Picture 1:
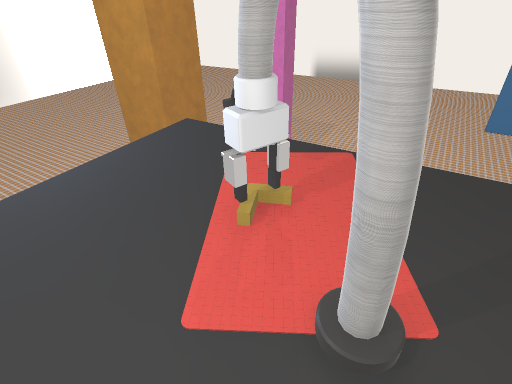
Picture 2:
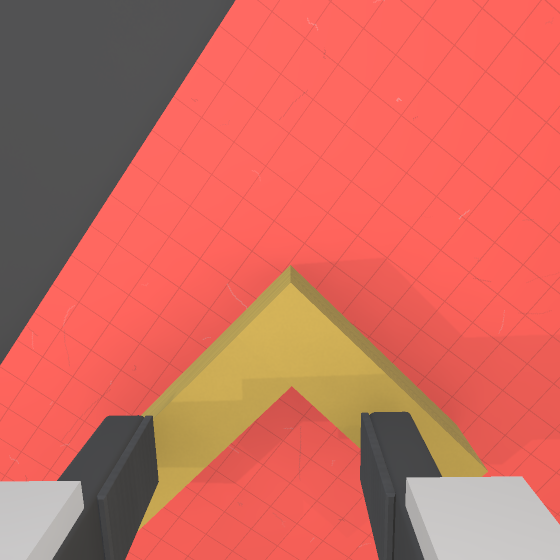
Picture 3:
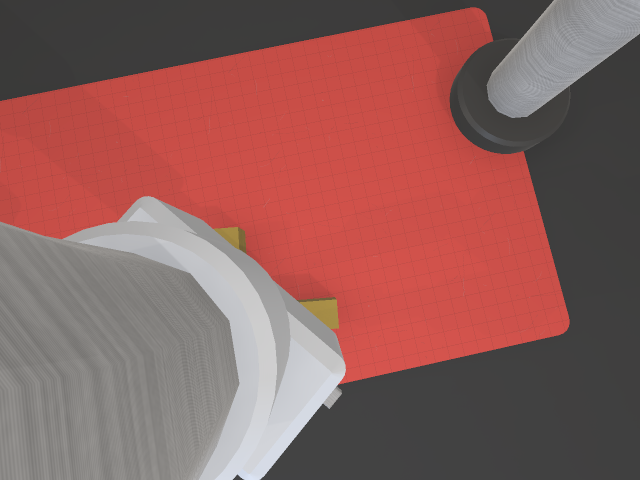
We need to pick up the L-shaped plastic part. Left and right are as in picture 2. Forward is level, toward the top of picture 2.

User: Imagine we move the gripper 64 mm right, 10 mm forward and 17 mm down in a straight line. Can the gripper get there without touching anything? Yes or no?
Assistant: No
